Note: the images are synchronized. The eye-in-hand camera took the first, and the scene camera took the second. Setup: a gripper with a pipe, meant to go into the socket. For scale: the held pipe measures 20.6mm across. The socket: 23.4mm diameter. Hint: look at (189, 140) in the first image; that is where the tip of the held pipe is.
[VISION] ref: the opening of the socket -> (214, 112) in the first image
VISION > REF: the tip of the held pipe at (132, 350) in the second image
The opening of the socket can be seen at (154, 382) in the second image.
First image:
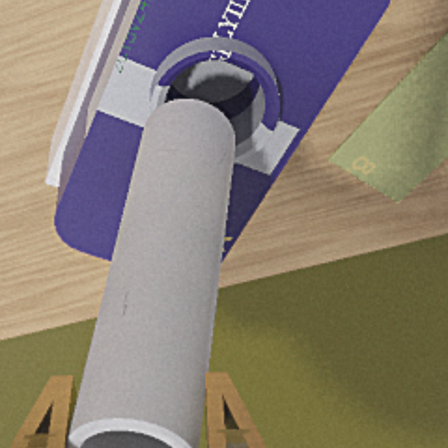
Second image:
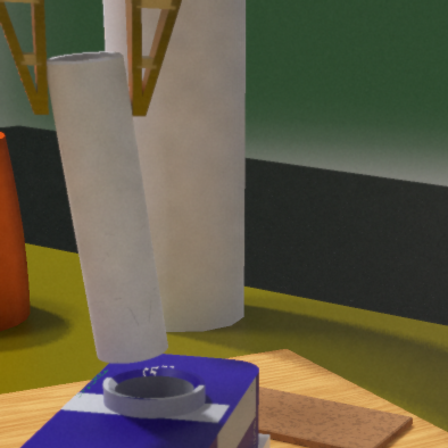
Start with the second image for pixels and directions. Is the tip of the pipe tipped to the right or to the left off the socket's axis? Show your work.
Tip at (132, 350)
50 mm back along its center line: (104, 182)
If it were straight, that would be at (128, 180)
The difference has a component of 23.7 px to the left
At about 3.7 px/mm, that's 23.7 / 3.7 = 6.4 mm
Its tail end leans asin(6.4 / 50) = 7° that way, so its tip points to the right
=> Right

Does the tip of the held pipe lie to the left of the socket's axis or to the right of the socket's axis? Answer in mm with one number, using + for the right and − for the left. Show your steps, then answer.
Tip at (132, 350), socket at (154, 382)
Gap along the axis ≈ 10.5 mm
Pushed straight in, it lands at (133, 384)
Its miss has a component of 20.8 px to the left
Scale that way ≈ 3.43 px/mm
Offset = 20.8 / 3.43 = 6.1 mm
=> -6.1

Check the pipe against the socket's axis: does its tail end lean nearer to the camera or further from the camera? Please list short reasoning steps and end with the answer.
If it were straight, the pipe would be seen about 72° from end-on
It's seen about 71° from end-on
Its tail end leans 72 - 71 = 1° nearer to the camera, so its tip points further from the camera
=> Nearer
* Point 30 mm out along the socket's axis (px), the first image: (221, 195)
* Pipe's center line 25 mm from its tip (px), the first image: (175, 214)
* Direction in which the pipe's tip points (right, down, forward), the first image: [0.11, -0.79, 0.61]
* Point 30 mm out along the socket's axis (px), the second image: (152, 285)
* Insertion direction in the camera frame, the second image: [-0.06, 0.94, 0.35]
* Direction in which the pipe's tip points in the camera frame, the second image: [0.06, 0.92, 0.40]
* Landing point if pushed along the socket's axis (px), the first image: (188, 113)
